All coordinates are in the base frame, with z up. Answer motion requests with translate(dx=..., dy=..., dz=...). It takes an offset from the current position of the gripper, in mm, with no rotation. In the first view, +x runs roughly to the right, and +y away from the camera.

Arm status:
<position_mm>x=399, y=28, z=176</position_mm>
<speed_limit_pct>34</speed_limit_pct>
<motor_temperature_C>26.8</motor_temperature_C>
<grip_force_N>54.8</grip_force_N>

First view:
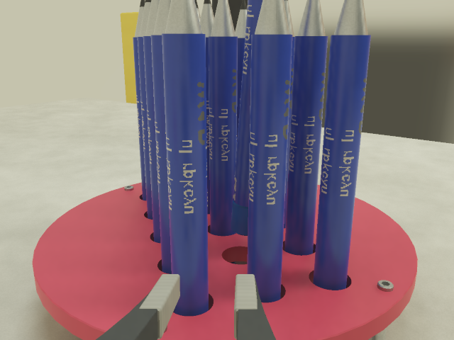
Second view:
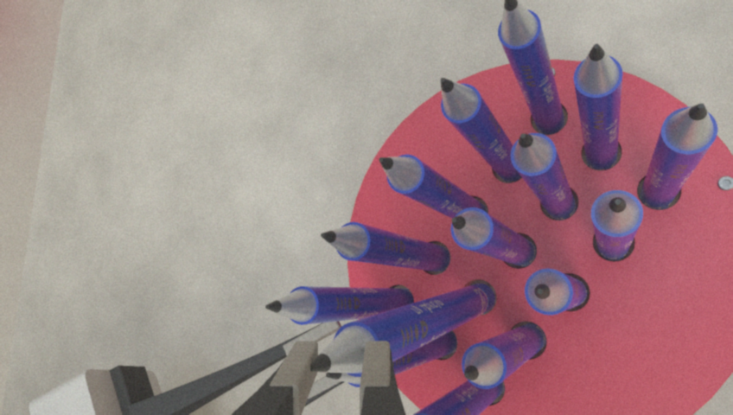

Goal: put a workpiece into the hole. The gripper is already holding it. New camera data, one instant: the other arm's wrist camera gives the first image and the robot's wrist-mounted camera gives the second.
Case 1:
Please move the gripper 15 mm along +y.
translate(dx=0, dy=15, dz=0)
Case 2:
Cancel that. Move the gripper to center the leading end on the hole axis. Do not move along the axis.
translate(dx=-2, dy=-3, dz=0)
